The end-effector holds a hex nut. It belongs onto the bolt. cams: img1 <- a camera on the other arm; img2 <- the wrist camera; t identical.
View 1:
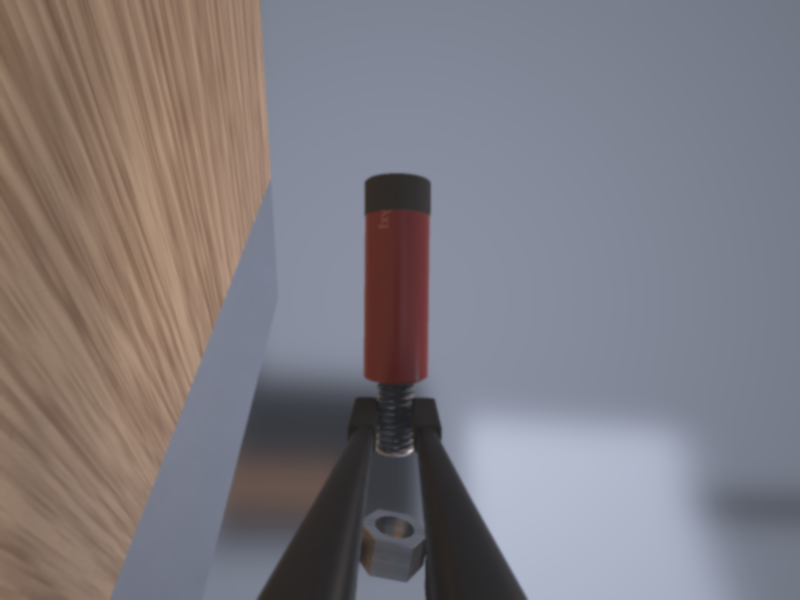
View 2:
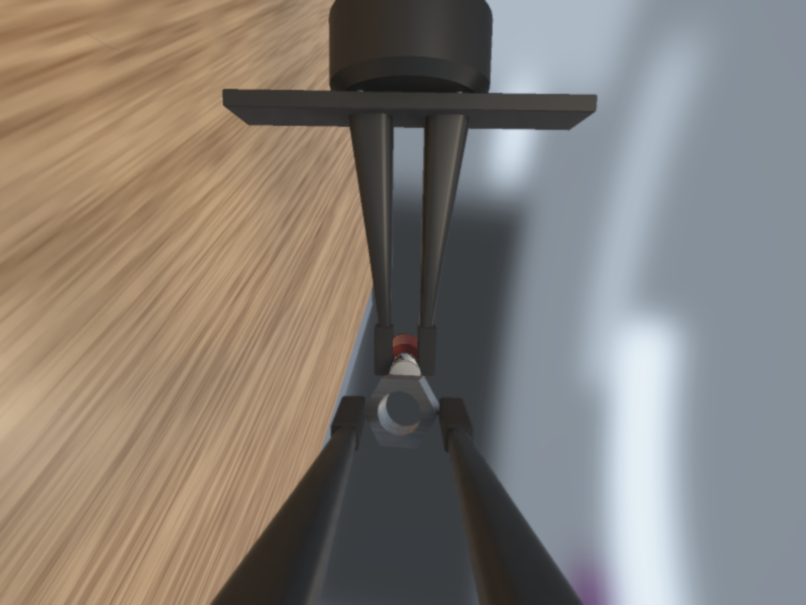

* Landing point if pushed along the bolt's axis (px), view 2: (405, 388)
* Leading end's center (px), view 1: (394, 526)

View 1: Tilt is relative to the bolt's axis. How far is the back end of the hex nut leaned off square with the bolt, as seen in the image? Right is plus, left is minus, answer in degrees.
-10°
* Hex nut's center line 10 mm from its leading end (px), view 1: (388, 558)
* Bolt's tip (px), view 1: (394, 449)
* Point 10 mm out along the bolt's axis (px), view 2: (405, 381)
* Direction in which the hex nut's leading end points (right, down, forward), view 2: [0.18, 0.03, 0.98]
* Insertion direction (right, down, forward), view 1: [0.01, -1.00, -0.02]
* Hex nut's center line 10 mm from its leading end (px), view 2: (399, 413)

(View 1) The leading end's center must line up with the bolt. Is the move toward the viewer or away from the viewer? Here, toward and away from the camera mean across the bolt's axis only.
Toward

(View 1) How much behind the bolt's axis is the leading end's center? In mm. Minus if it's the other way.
4.6
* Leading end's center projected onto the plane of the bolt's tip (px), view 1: (395, 443)
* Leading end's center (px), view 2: (405, 405)
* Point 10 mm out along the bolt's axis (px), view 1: (394, 482)
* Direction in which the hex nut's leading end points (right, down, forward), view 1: [0.19, -0.98, 0.02]
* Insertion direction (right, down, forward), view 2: [0.00, -0.01, 1.00]
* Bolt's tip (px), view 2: (405, 375)
